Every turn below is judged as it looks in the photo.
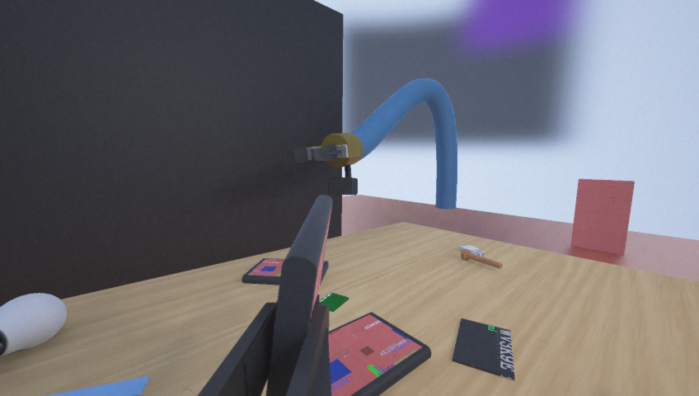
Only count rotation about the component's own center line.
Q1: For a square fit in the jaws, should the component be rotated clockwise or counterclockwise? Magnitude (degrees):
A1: counterclockwise, 8 degrees
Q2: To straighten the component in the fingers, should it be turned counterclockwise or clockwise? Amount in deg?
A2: counterclockwise, 8 degrees
